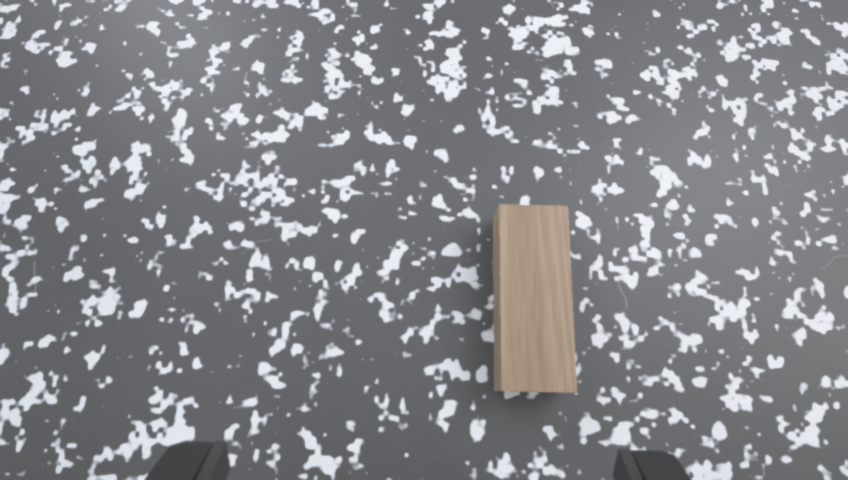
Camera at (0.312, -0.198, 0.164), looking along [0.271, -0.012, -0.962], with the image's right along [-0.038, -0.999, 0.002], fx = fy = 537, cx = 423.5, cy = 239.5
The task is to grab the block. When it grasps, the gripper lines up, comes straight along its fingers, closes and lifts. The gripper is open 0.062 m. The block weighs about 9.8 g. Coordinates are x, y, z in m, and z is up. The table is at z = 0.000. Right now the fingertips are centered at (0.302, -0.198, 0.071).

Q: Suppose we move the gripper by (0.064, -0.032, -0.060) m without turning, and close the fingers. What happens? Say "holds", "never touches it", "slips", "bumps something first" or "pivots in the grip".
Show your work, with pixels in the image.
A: Open fingertips: (416, 198) and (621, 202)
Their height above the table: 0.011 m
Way in: clear.
The fingers overlap it by 0.008 m from their tips.
Width at the pads: 0.019 m
Once gripped, the pads press on it head-on.
Weight: about 9.8 g
Center of mass: (531, 298)
The pads can hold that.
Answer: holds

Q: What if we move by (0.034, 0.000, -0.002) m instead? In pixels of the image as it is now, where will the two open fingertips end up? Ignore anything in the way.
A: (244, 255) and (585, 261)

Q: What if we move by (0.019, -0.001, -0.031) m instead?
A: (287, 346) and (561, 351)

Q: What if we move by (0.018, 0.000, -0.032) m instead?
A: (282, 353) and (555, 358)
